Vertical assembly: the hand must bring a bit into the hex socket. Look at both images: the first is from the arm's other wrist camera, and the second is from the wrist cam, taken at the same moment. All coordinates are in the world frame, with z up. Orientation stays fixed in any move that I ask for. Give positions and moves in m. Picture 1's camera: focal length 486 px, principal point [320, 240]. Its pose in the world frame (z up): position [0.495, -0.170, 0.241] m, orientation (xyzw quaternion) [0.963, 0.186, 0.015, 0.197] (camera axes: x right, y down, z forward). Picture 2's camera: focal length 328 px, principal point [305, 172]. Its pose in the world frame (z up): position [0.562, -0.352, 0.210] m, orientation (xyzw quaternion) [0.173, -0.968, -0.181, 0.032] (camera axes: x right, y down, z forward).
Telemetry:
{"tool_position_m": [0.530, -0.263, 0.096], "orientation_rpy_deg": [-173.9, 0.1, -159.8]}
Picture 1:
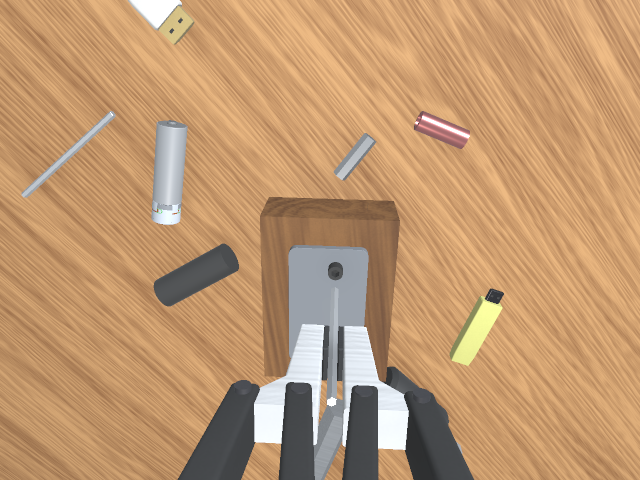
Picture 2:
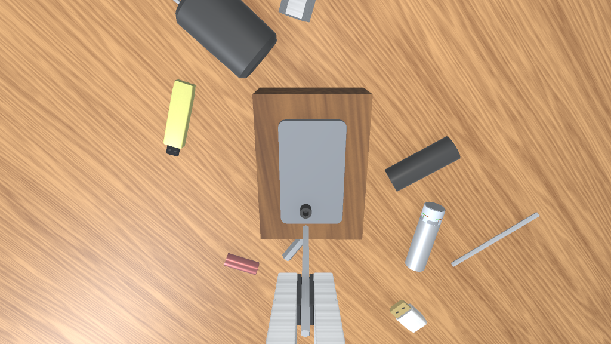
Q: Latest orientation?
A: [-173.9, 0.1, -159.8]
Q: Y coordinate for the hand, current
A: -0.263 m
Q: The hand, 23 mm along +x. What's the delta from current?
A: [0.023, 0.000, 0.000]
